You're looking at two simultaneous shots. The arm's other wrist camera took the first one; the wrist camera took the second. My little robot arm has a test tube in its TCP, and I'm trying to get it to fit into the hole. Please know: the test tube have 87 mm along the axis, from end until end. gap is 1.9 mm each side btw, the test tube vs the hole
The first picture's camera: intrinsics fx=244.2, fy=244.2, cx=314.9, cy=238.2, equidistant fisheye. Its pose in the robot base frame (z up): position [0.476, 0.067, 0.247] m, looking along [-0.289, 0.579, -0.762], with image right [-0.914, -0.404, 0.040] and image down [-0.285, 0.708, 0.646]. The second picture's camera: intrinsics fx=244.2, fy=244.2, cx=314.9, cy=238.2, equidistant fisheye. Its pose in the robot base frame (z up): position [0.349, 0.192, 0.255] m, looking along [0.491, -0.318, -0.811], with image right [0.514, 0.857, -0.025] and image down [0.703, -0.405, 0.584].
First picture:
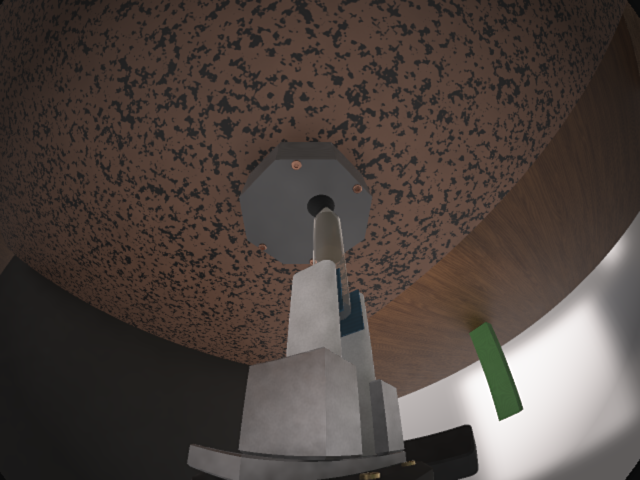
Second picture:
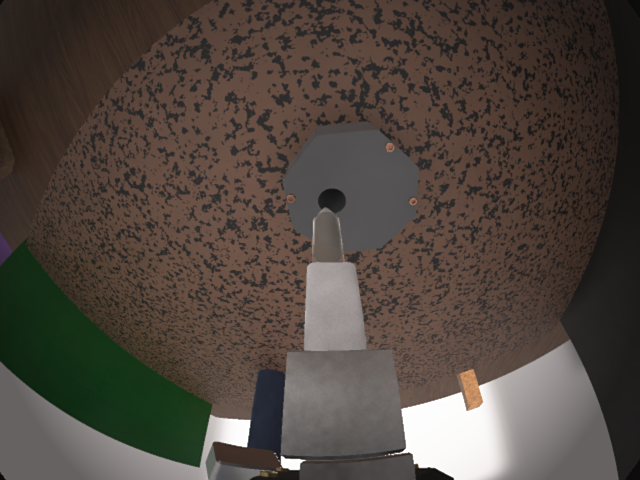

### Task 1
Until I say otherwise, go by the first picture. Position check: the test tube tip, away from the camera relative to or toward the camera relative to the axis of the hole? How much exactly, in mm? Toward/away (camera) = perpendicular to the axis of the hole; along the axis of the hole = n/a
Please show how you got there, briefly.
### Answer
The first picture: tip at [326, 210], hole at [320, 206]
The second picture: tip at [325, 210], hole at [332, 201]
Let g be the gap along the axis, d the offset away from the first picture's camera, and s the offset to the right in the first picture
s ≈ 3.7 mm
In the first picture it looks 2.8 mm out along the axis: 0.54 g + 0.84 d - 0.02 s = 2.8
In the second picture it looks 6.1 mm out along the axis: 0.45 g - 0.74 d - 0.5 s = 6.1
Solving: g = 11.3 mm, d = -3.9 mm
=> 3.9 mm toward
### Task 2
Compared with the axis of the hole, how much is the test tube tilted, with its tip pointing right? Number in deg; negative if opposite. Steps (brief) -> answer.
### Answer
Tip at [326, 210]
50 mm back along its center line: [328, 257]
If it were straight, that would be at [332, 259]
The difference has a component of 3.6 px left
At about 1.78 px/mm, that's 3.6 / 1.78 = 2.0 mm
Its rear end leans asin(2.0 / 50) = 2° that way, so its tip points right
=> 2
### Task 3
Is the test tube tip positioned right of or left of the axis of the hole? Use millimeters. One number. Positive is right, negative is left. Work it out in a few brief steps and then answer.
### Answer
Tip at [326, 210], hole at [320, 206]
Gap along the axis ≈ 11.2 mm
Pushed straight in, it lands at [325, 201]
Its miss has a component of 4.8 px right
Scale that way ≈ 1.31 px/mm
Offset = 4.8 / 1.31 = 3.7 mm
=> 3.7
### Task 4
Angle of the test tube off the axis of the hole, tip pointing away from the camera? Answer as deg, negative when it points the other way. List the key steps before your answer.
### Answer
Tip at [326, 210]
50 mm back along its center line: [328, 257]
If it were straight, that would be at [332, 259]
The difference has a component of 2.2 px toward the camera
At about 1.25 px/mm, that's 2.2 / 1.25 = 1.8 mm
Its rear end leans asin(1.8 / 50) = 2° that way, so its tip points away from the camera
=> 2
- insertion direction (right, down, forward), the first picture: [-0.04, -0.65, 0.76]
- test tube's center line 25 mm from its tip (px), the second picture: [326, 230]
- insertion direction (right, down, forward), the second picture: [0.02, -0.58, 0.81]
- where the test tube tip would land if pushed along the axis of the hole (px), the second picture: [325, 203]
